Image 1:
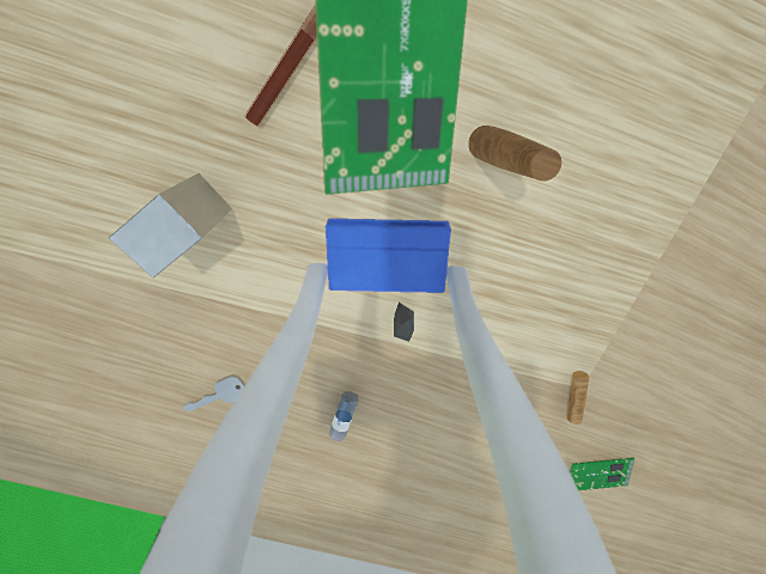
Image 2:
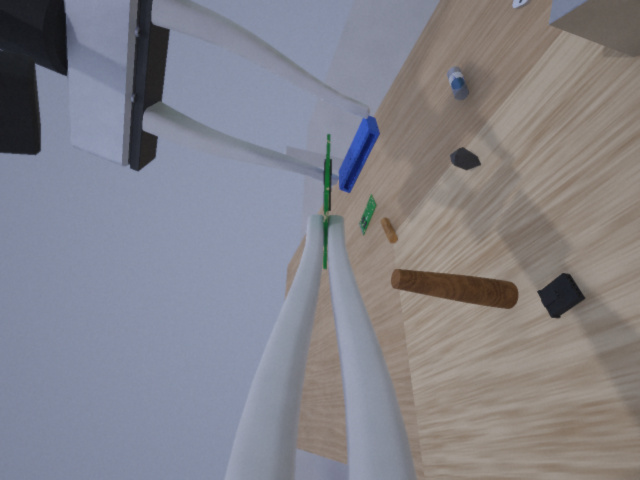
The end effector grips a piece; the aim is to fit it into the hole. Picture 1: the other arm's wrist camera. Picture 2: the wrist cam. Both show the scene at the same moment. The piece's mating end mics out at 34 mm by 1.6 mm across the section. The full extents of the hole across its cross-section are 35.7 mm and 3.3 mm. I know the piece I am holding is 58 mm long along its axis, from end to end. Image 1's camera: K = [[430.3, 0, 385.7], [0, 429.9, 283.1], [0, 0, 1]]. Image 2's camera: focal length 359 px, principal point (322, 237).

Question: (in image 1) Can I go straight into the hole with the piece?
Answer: Not yet. Twist the piece 21° clockwise, as seen from its back end. Move the piece 18.0 mm farther from the camera. Then guide it straight in.
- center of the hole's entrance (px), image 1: (388, 223)
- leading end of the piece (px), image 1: (389, 188)
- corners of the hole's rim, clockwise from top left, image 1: (332, 219), (443, 222), (445, 226), (331, 223)
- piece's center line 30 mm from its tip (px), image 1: (393, 59)
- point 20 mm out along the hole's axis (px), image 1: (389, 159)
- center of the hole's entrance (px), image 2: (358, 163)
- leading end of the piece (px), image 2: (328, 166)
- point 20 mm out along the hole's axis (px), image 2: (361, 180)
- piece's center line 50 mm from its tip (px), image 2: (326, 223)
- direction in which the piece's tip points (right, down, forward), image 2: [0.03, -0.61, 0.79]
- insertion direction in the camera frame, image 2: [0.02, -0.61, 0.79]
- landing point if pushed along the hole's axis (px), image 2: (328, 151)
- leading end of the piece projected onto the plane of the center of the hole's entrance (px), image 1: (387, 247)
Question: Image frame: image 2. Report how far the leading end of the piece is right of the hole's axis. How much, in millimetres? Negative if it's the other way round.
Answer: -16.1
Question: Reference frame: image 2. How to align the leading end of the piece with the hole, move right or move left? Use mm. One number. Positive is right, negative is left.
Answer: 16.1
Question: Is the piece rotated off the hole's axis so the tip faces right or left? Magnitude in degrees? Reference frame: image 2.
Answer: right, 1°
